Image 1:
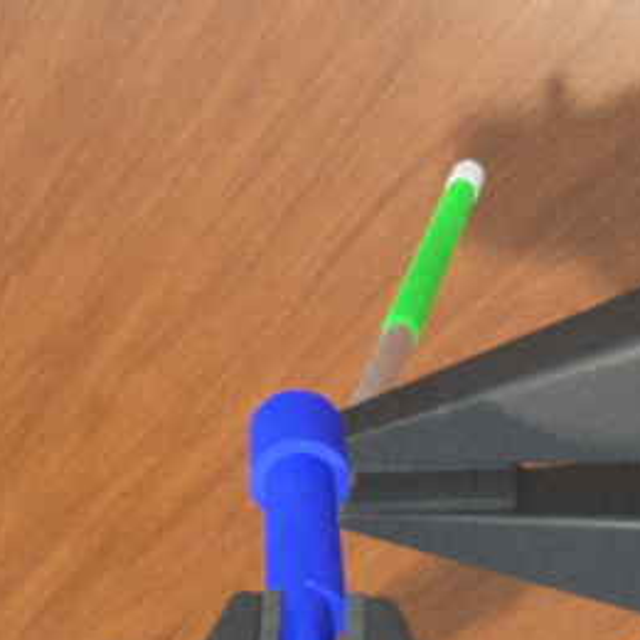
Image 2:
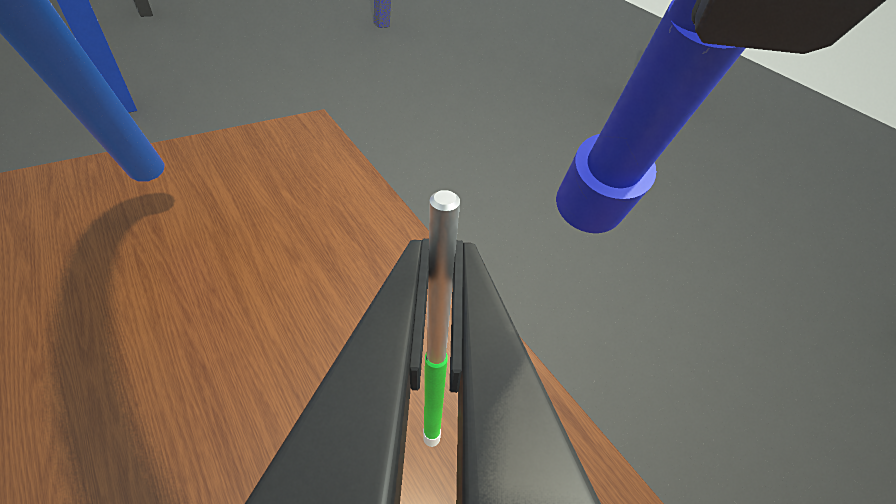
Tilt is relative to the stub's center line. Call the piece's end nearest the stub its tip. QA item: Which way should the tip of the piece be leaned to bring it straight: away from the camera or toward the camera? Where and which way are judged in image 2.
The tip should be leaned 18° toward the camera.

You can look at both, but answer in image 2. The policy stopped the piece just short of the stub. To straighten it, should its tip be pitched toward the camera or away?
Its tip should be pitched toward the camera.

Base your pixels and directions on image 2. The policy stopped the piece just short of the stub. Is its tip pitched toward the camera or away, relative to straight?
Its tip is pitched away from the camera.

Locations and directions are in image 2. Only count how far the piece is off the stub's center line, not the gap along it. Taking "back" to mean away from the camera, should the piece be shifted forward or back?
back

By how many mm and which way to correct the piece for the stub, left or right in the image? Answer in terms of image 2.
24.8 mm left

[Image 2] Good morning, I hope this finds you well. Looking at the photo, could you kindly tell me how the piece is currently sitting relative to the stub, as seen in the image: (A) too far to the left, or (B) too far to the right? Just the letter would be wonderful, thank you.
B
